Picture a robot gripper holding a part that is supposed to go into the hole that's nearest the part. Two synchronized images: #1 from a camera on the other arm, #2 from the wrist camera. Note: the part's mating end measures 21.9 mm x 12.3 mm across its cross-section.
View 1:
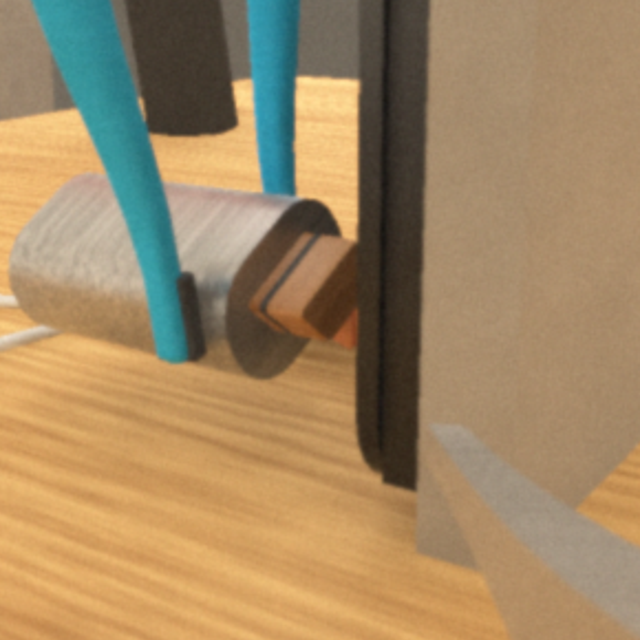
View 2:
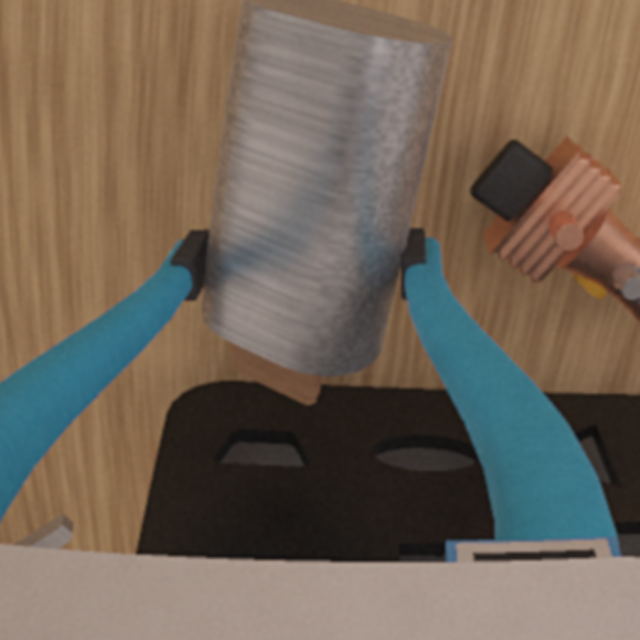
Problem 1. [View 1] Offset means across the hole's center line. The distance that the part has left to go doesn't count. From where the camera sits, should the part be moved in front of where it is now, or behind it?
in front
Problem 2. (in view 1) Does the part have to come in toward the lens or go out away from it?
in
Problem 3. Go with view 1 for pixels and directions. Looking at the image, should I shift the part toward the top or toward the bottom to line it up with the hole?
Shift it toward the bottom of the image.
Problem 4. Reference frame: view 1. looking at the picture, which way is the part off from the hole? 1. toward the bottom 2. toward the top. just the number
2
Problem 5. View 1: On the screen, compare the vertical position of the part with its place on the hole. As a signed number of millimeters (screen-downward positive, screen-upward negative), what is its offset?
-1.6 mm
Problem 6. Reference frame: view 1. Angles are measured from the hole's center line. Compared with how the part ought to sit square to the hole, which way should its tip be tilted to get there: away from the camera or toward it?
Away from the camera
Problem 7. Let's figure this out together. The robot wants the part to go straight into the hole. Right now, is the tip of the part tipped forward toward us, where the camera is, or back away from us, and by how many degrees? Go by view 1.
Forward toward us, 6 degrees.
